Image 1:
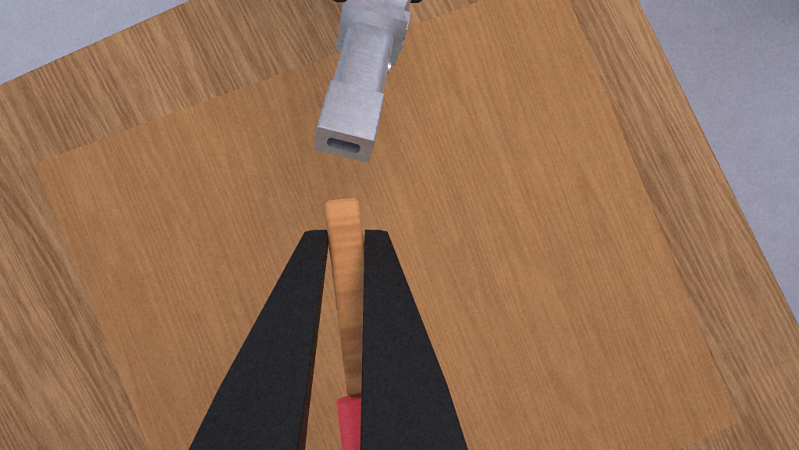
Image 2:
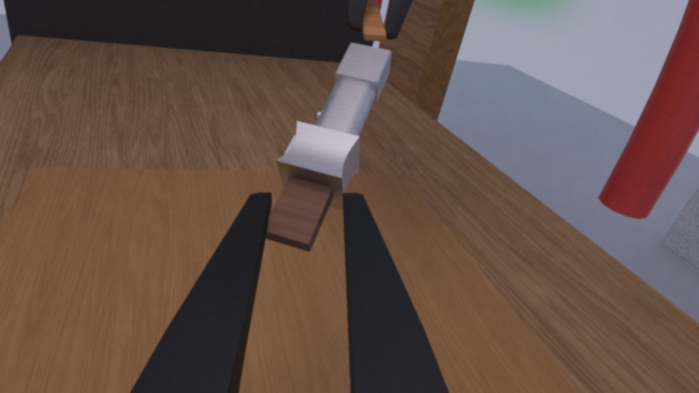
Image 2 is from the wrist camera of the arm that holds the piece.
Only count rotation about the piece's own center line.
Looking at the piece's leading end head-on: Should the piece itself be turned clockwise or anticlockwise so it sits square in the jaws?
Anticlockwise

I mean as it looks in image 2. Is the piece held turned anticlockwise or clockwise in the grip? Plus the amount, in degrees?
Anticlockwise, 3°
